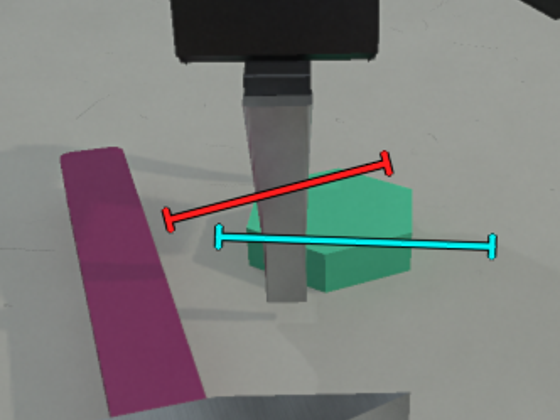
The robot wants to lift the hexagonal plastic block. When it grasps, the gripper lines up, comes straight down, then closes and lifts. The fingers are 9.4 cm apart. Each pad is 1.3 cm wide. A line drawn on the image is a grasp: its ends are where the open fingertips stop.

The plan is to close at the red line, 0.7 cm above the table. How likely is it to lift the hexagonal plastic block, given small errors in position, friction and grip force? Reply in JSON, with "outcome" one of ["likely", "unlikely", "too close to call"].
{"outcome": "unlikely"}
